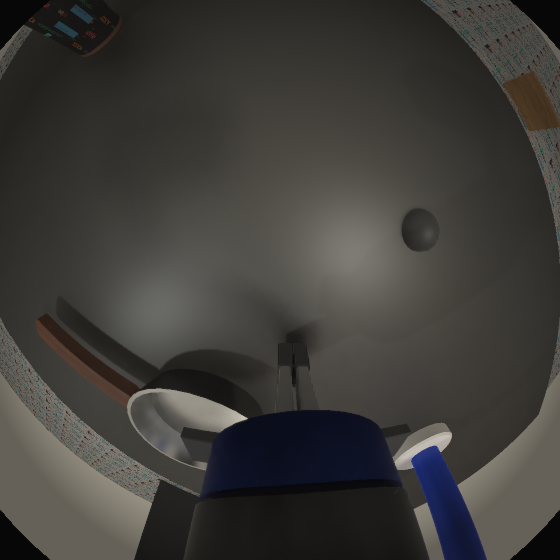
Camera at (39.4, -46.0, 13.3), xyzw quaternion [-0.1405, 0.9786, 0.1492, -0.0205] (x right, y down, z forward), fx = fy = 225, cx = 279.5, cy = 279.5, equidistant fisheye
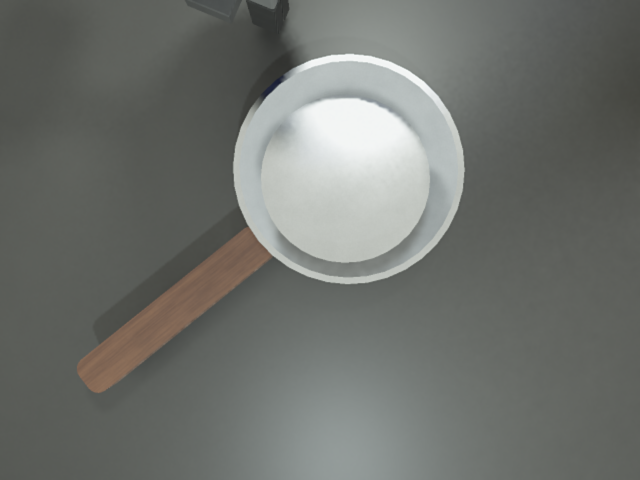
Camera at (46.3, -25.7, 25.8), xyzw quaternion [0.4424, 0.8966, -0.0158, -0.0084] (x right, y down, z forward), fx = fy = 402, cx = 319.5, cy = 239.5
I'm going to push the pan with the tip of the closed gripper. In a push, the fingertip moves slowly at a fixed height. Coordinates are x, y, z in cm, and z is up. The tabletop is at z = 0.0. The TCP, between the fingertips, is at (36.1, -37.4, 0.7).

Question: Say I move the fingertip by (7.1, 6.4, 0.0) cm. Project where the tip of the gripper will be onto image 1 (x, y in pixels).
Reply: (185, 388)

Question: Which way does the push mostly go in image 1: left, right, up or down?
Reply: left

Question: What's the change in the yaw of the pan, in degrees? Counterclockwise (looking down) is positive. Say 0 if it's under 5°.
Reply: 21
